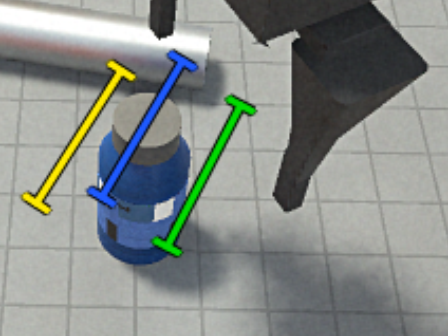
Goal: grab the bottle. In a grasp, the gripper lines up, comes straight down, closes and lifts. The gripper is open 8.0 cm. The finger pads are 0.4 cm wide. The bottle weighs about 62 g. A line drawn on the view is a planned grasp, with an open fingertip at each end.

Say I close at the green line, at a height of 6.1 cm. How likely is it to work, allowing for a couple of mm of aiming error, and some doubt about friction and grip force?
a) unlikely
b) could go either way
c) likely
a
